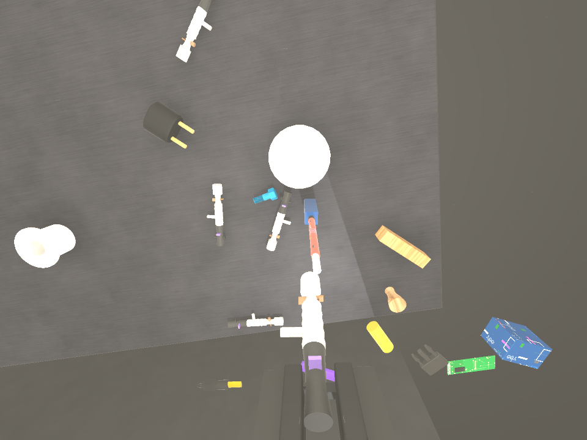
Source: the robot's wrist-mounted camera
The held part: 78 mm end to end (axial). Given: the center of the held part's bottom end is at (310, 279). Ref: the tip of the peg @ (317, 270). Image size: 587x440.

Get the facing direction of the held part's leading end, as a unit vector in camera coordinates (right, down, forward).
[0.03, -0.35, 0.94]
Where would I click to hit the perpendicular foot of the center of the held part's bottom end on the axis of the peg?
(318, 279)
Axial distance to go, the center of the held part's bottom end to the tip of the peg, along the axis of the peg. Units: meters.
0.011 m
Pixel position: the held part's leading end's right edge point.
(319, 278)
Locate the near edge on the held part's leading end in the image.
(309, 271)
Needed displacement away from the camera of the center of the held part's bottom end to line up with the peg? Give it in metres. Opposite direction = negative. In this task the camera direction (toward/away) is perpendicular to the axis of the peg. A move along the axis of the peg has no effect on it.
+0.001
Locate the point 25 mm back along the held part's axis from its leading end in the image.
(311, 307)
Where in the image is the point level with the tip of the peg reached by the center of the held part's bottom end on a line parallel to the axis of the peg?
(309, 270)
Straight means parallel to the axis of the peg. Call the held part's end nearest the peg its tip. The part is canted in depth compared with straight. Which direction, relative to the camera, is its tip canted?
Toward the camera
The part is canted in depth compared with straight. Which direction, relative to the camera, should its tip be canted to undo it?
Away from the camera
